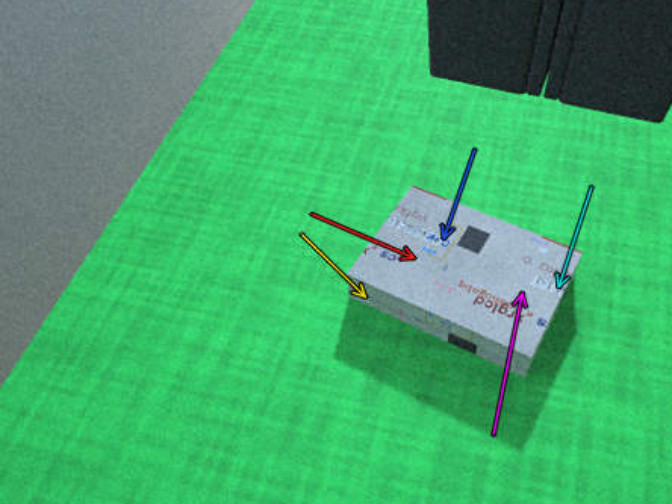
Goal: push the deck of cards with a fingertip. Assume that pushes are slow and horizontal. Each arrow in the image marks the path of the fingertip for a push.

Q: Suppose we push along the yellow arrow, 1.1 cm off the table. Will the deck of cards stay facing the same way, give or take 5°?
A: No.
